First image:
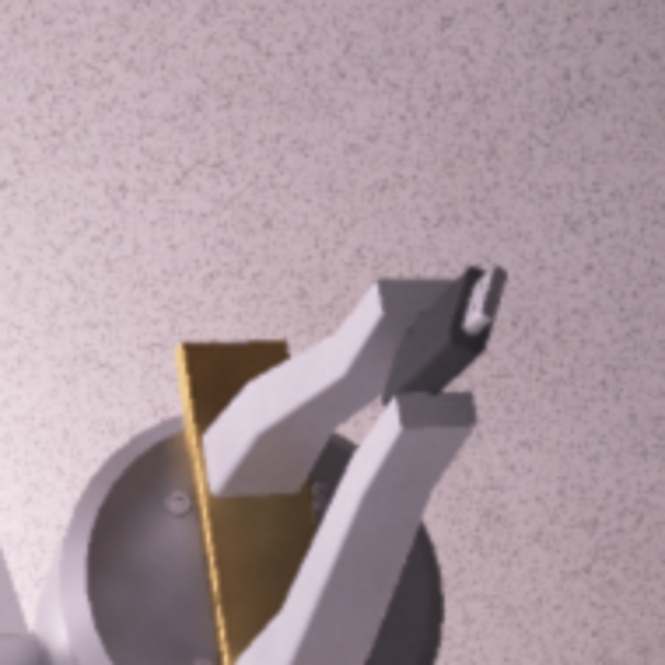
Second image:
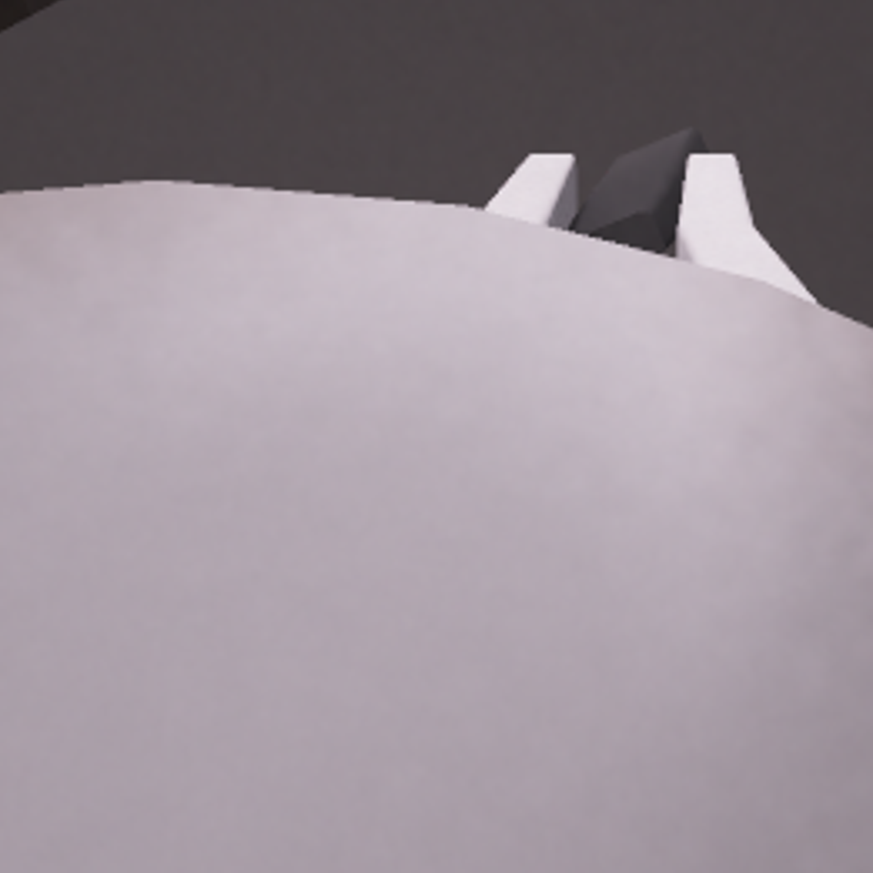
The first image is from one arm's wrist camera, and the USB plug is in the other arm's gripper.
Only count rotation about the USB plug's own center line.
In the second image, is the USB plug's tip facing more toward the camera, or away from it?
away
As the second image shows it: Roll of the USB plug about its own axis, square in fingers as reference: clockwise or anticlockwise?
anticlockwise
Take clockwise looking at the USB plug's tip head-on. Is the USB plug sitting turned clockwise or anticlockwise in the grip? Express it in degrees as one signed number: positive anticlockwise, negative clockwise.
-24
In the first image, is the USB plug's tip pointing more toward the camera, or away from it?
toward
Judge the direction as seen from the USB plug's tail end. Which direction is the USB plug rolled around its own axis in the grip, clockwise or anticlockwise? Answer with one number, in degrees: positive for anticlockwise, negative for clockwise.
+24
